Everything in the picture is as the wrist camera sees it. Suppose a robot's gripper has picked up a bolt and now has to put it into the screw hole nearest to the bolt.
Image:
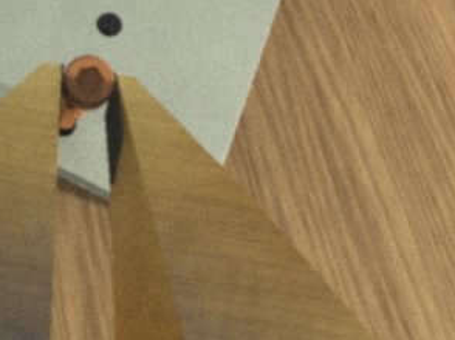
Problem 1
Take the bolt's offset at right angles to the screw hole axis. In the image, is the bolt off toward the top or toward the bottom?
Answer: Top
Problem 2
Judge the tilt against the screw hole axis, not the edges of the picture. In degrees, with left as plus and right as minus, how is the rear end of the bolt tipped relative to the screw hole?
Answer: -2°
